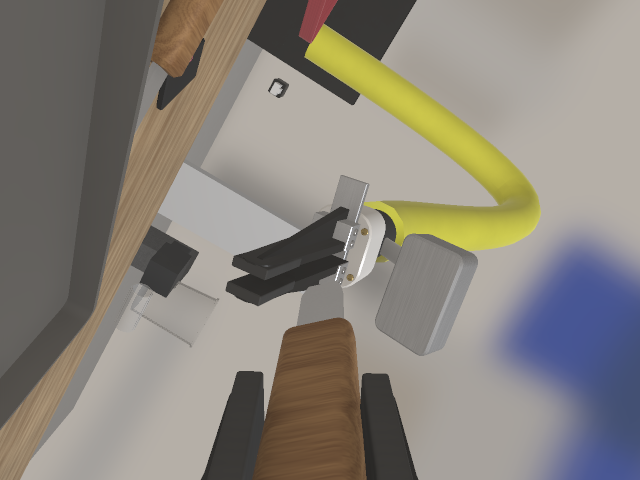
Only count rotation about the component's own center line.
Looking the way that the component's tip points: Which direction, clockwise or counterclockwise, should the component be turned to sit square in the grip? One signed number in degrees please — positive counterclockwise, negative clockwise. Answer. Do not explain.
-16
